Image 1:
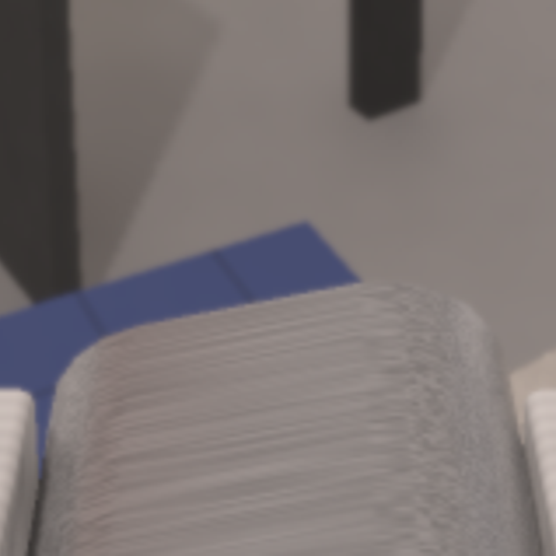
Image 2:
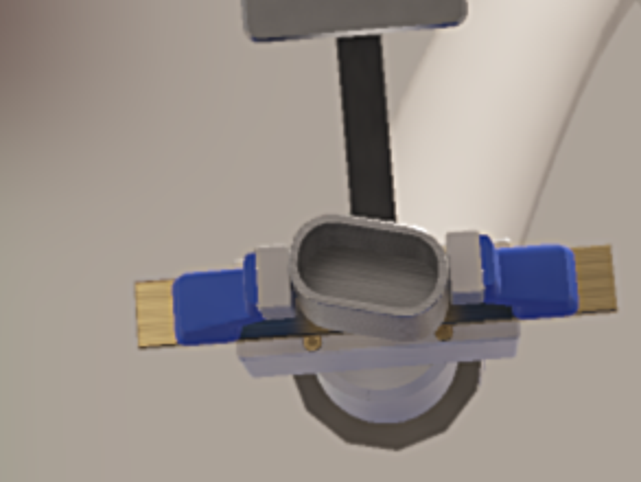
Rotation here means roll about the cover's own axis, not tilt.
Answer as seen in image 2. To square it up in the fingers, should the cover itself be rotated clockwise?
No
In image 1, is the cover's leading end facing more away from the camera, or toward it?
Away
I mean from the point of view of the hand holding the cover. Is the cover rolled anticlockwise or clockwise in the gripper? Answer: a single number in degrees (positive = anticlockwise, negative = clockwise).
14
